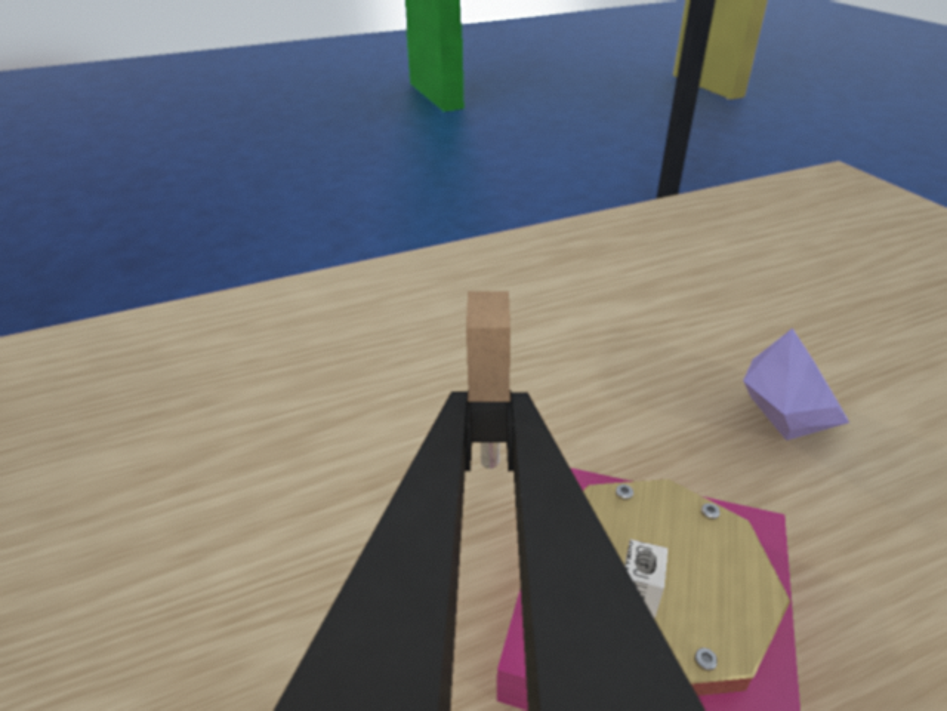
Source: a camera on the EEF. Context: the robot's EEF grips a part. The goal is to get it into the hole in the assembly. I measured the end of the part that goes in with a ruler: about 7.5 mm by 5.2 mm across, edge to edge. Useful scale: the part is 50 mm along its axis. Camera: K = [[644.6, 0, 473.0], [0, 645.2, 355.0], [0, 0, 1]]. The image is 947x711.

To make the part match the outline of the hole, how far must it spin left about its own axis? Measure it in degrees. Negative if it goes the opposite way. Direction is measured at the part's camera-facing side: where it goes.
16

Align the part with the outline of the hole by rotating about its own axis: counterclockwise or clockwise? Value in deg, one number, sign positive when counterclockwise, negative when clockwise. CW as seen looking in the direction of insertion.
-16

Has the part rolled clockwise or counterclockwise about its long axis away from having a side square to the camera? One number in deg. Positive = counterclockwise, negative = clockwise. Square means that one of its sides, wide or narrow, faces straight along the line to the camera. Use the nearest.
0

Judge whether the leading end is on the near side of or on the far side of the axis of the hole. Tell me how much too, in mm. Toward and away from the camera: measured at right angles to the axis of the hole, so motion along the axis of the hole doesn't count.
14 mm to the far side

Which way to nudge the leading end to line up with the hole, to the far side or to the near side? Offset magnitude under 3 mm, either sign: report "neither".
near side

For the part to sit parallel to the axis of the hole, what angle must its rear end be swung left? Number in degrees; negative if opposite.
-1

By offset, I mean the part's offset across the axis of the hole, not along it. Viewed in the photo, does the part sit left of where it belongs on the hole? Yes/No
Yes

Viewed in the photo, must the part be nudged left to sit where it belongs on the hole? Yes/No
No

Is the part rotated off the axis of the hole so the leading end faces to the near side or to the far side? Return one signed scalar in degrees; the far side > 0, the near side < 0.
-1

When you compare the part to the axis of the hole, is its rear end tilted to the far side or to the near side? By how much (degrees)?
1° to the far side
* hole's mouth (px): (646, 561)
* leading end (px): (489, 459)
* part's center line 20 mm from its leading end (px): (489, 405)
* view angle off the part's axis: 43°
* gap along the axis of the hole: 15 mm
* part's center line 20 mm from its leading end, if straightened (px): (489, 406)
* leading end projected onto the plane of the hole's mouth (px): (489, 494)
